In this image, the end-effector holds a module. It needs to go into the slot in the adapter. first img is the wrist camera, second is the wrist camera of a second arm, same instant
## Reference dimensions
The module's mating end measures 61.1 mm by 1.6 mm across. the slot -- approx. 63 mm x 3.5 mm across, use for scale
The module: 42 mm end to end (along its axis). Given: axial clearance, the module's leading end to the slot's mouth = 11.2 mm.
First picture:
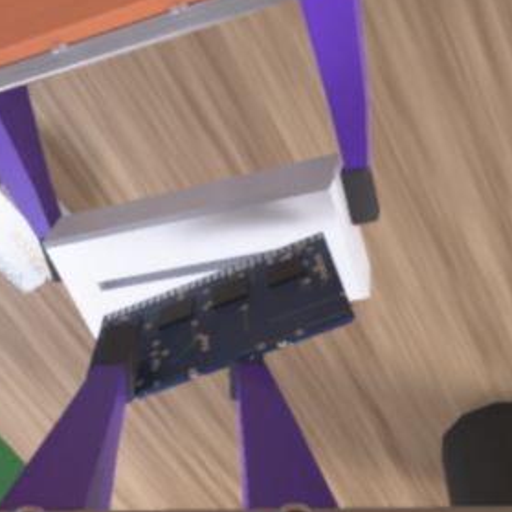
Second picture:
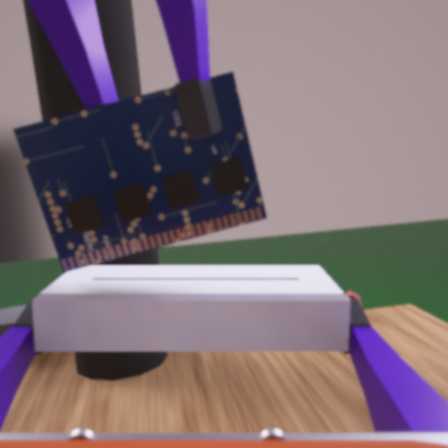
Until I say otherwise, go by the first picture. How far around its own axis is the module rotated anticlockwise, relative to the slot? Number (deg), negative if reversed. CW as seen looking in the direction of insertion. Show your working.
Across its leading end, its midline runs from (108, 316) to (319, 234)
Matched to the slot, that would run from (104, 309) to (322, 241)
So it's rolled about 4° anticlockwise
So: 4
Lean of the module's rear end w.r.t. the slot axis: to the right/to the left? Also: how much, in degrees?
8° right
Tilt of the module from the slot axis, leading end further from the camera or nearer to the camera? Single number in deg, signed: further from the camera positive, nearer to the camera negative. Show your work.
Leading end at (211, 276)
30 mm back along its center line: (211, 338)
If it were straight, that would be at (184, 356)
The difference has a component of 22.4 px nearer to the camera
At about 3.29 px/mm, that's 22.4 / 3.29 = 6.8 mm
Its rear end leans asin(6.8 / 30) = 13° that way, so its leading end points further from the camera
So: 13
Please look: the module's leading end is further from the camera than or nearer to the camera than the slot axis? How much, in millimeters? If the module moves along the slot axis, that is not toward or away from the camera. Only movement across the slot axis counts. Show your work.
The first picture: leading end at (211, 276), slot at (196, 269)
The second picture: leading end at (166, 245), slot at (195, 278)
Let g be the gap along the axis, d the offset away from the first picture's camera, and s the offset to the right in the first picture
s ≈ 4.4 mm
In the first picture it looks 0.5 mm out along the axis: 0.62 g + 0.78 d - 0.01 s = 0.5
In the second picture it looks 9.9 mm out along the axis: 0.97 g + 0.19 d + 0.15 s = 9.9
Solving: g = 11.1 mm, d = -8.1 mm
So: 8.1 mm nearer
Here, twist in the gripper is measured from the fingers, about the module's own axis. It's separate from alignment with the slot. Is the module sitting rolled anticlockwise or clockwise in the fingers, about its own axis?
Anticlockwise
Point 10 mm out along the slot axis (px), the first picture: (188, 290)
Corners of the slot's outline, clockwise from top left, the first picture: (95, 282), (304, 243), (308, 254), (100, 291)
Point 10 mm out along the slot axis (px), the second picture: (195, 246)
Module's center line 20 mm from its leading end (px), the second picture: (146, 178)
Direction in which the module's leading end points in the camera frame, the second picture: [0.24, 0.94, 0.26]
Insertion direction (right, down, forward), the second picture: [0.00, 0.99, 0.16]
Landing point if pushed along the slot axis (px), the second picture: (166, 282)
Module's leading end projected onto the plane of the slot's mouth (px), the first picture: (219, 252)
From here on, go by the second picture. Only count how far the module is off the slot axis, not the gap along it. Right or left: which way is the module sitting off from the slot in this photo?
left
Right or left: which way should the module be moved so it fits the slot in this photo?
right
